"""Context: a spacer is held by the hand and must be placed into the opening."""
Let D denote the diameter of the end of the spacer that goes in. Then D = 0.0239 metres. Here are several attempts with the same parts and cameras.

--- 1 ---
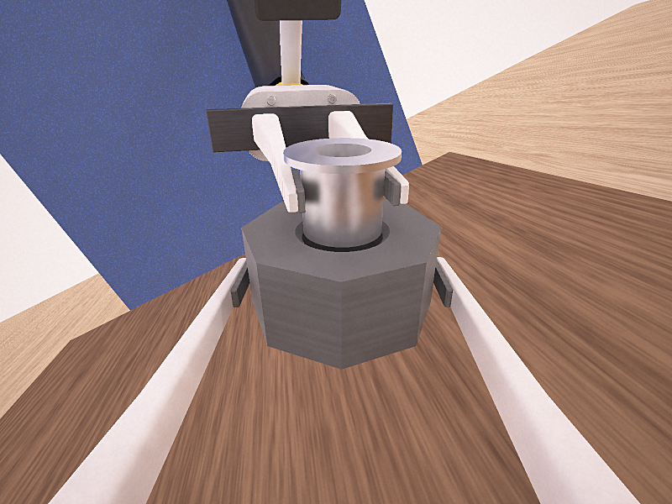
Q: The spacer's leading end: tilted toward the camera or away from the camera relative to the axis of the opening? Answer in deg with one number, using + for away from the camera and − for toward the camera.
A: 0
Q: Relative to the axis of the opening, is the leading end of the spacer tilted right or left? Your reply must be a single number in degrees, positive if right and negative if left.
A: 0
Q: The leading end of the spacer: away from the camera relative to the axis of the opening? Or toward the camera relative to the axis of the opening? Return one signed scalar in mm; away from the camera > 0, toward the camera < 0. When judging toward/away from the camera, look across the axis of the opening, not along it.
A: -0.1
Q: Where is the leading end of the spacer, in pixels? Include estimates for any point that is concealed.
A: (342, 229)
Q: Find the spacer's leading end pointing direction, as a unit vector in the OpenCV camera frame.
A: [0.01, 0.88, 0.48]

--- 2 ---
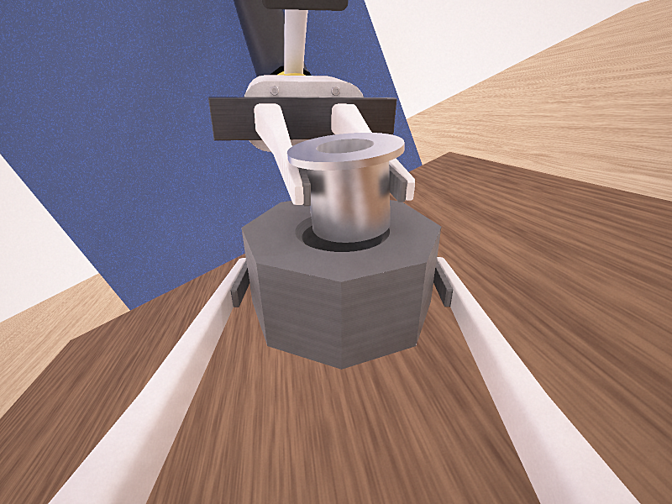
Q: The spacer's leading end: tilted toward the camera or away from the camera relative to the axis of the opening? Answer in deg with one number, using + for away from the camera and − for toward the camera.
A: 1
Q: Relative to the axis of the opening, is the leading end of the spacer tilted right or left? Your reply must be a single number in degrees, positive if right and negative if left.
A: 5
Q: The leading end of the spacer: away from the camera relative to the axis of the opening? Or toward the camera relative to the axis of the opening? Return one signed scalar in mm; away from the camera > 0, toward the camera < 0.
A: 1.4
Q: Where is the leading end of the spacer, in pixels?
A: (351, 224)
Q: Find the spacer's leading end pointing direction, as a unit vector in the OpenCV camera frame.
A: [0.09, 0.87, 0.49]

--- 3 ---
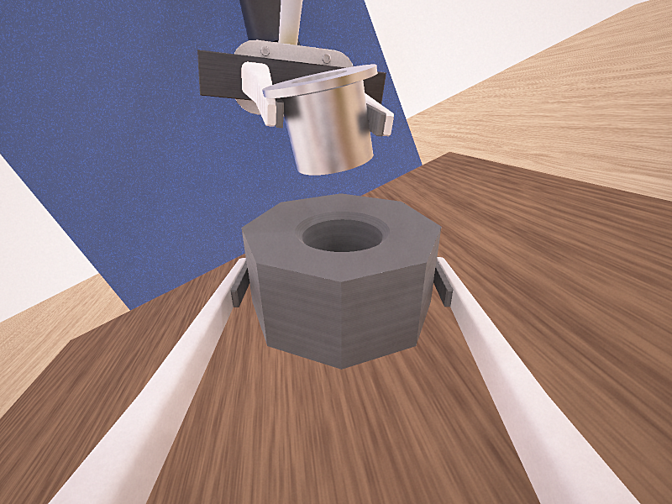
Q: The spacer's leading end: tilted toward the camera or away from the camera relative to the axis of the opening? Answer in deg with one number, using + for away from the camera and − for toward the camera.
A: 1
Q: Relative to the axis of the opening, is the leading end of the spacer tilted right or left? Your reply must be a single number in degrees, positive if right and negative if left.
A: 10
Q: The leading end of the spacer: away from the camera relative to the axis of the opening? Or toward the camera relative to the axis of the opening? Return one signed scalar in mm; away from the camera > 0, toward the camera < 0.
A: 11.3
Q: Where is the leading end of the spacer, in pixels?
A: (334, 161)
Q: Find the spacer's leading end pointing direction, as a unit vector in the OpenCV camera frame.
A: [0.19, 0.85, 0.49]

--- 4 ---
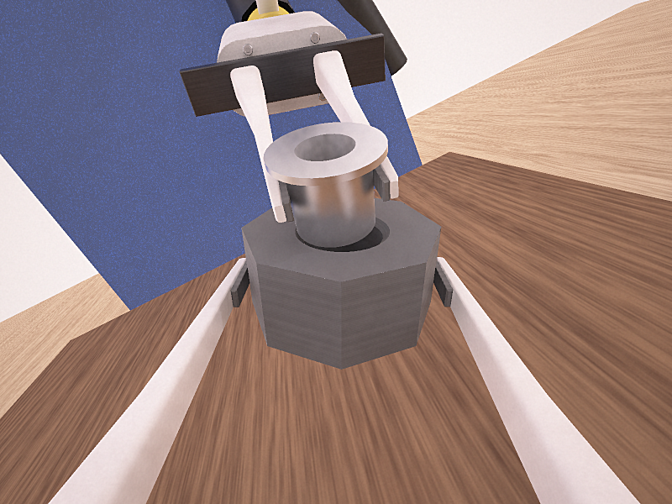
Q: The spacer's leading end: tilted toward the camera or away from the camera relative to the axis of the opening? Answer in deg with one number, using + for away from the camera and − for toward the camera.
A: 12
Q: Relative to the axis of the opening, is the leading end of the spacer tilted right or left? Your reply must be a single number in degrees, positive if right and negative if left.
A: 6
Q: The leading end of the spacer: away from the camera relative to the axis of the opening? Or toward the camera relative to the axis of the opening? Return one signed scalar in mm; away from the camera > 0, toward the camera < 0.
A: -0.8
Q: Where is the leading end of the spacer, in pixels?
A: (335, 221)
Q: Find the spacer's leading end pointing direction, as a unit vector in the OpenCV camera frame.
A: [0.12, 0.75, 0.65]

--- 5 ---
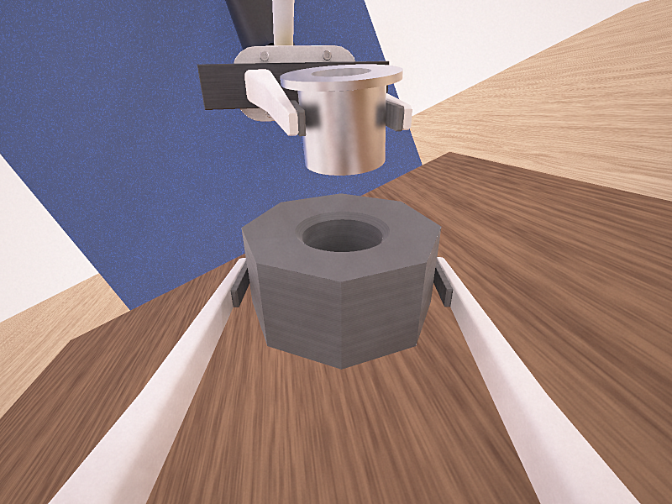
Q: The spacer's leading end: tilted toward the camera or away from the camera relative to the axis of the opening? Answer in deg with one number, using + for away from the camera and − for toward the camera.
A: 4
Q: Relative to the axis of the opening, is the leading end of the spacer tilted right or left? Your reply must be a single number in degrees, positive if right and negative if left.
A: 2
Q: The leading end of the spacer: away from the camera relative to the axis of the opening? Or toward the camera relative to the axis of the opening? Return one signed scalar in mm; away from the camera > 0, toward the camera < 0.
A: 7.7
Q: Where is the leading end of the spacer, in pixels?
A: (344, 160)
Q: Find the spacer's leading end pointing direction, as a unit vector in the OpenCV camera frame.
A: [0.05, 0.84, 0.55]

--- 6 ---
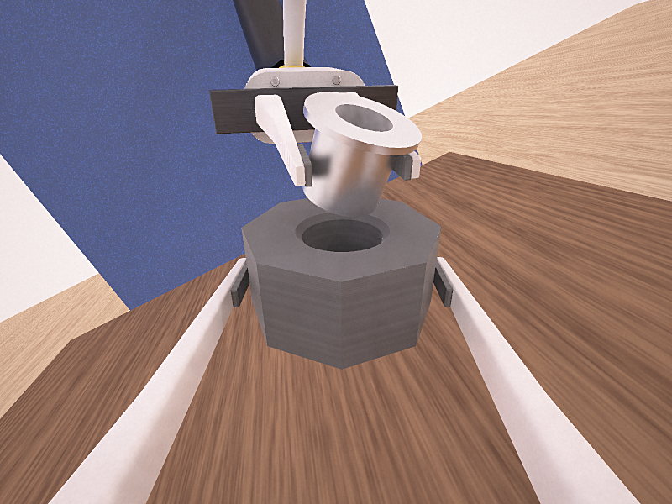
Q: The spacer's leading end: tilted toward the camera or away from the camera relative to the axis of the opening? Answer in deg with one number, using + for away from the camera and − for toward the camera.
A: 12
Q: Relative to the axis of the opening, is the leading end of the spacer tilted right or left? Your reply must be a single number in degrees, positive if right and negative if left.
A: -15
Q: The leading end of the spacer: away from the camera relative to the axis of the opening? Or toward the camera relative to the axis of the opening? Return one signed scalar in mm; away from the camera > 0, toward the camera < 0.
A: 5.4
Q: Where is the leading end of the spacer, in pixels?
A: (340, 193)
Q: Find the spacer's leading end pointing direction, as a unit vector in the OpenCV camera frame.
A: [-0.25, 0.73, 0.64]

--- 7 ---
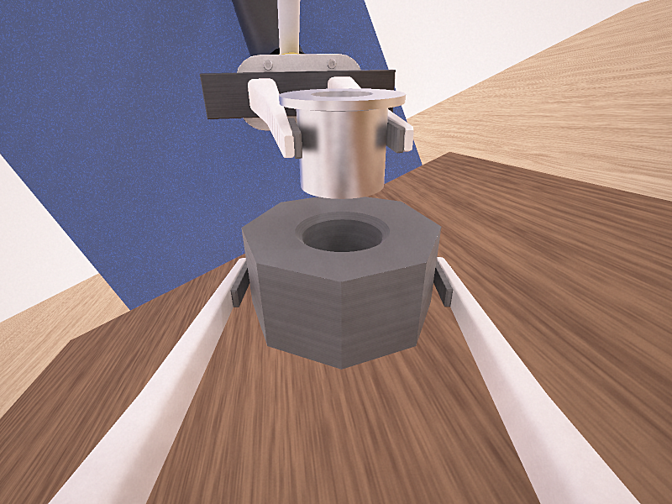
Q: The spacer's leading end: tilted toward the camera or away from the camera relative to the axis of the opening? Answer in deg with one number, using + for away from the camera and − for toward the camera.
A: 0
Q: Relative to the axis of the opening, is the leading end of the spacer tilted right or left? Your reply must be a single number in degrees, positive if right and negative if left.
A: 0
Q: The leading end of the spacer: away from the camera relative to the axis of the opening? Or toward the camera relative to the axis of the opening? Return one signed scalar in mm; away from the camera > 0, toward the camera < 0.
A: 0.0
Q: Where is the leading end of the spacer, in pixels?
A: (342, 184)
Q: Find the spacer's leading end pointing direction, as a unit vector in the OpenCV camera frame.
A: [0.01, 0.88, 0.48]

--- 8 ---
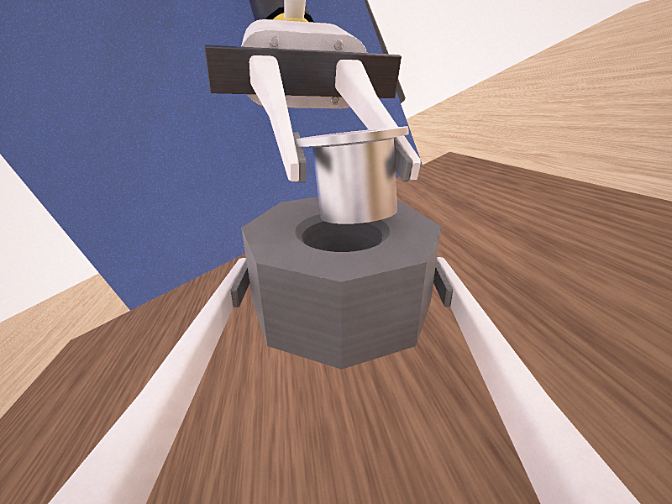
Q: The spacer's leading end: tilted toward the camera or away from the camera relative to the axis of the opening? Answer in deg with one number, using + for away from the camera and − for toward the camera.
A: -9
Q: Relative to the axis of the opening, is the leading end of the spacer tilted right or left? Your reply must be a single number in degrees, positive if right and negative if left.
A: 6
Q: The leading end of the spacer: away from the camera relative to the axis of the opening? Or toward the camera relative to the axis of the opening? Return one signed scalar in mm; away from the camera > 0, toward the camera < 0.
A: 4.2
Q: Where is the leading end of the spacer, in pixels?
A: (358, 213)
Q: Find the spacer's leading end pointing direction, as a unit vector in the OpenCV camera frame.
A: [0.11, 0.94, 0.33]
